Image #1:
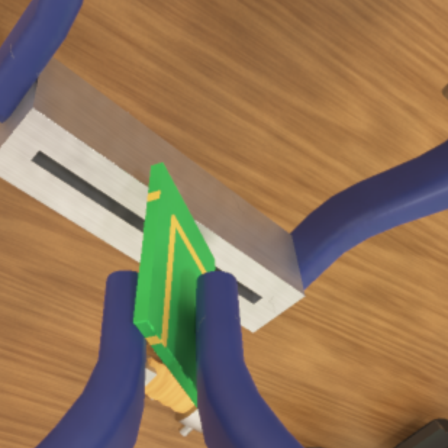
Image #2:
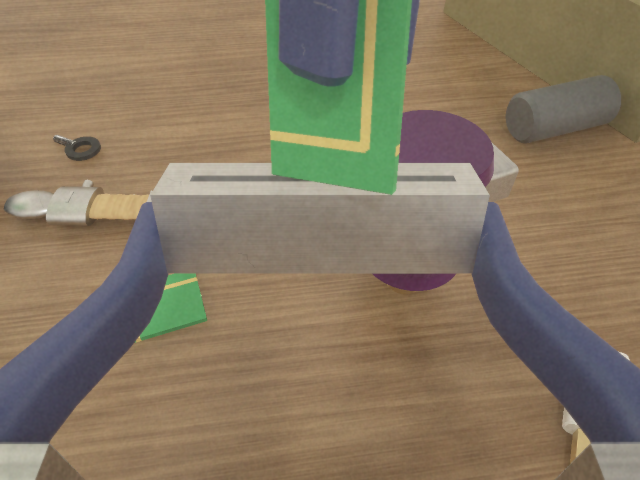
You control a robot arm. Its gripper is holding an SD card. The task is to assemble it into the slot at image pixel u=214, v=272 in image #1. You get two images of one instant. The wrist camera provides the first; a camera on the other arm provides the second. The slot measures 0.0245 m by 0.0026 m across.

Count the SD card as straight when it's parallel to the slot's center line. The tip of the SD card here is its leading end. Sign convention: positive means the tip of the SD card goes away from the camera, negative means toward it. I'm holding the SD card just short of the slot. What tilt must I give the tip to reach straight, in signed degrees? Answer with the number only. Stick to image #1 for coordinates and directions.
5

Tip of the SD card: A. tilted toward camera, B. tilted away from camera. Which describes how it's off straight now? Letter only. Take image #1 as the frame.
A

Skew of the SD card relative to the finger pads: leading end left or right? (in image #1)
Right

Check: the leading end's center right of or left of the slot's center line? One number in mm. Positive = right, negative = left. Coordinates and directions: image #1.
-4.4

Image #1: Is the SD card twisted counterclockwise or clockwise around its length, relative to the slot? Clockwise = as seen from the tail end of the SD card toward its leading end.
Clockwise

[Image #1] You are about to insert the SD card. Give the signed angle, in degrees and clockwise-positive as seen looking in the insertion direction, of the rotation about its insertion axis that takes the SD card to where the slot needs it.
-26°

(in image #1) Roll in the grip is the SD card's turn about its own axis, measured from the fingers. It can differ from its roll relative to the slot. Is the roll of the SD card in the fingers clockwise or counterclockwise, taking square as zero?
Counterclockwise

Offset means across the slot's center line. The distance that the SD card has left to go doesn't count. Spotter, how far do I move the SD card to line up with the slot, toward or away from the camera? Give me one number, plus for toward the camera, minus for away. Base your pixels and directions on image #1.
-17.5 mm

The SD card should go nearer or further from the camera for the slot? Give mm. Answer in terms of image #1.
Further, 17.5 mm.

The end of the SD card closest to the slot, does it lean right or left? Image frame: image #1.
It leans right.
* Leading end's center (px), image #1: [185, 214]
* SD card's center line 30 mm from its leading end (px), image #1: [175, 358]
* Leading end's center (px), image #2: [331, 182]
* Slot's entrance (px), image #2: [251, 178]
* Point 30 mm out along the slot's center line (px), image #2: [237, 17]
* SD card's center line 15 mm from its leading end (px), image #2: [332, 99]
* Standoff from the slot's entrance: 3.4 mm
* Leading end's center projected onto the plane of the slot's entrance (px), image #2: [331, 199]
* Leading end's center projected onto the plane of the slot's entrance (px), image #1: [184, 202]

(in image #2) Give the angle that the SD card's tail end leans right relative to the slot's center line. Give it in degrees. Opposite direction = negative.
+1
